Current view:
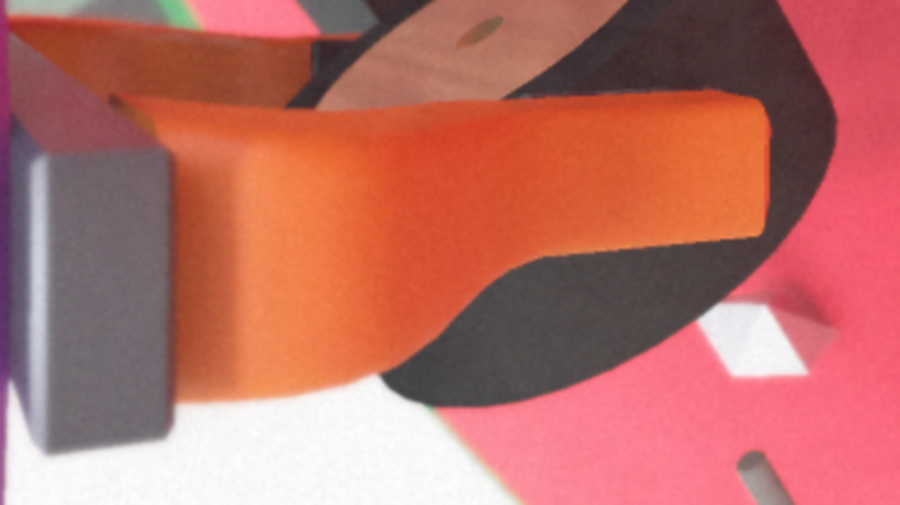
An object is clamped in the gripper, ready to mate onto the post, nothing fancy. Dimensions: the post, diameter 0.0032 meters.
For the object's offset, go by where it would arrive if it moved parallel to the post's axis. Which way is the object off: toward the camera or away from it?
Away from the camera, 4 mm.
